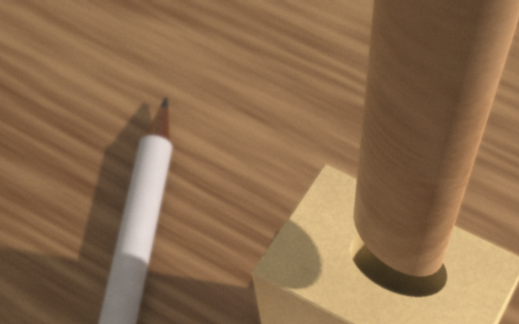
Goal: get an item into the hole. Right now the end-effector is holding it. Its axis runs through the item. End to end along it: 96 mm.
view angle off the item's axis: 30°
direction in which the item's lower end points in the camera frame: [0.00, 0.46, 0.89]
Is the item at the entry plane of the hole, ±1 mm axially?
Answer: no
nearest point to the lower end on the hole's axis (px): x=403, y=229
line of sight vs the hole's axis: 26°
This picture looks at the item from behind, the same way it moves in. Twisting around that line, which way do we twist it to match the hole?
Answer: Counterclockwise.
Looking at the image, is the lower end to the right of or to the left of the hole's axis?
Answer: left
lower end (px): x=398, y=233
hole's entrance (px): x=398, y=262
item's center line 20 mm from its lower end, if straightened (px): x=409, y=164
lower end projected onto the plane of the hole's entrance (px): x=393, y=266
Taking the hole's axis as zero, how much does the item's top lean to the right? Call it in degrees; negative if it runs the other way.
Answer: 1
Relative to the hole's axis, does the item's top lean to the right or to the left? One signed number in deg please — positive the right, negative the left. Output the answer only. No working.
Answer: 1
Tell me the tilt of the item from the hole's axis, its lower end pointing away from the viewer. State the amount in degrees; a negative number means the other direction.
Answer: -1
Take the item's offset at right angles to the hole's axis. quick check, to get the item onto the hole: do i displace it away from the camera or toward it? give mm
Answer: away from the camera, 1.0 mm
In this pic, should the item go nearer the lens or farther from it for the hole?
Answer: Farther
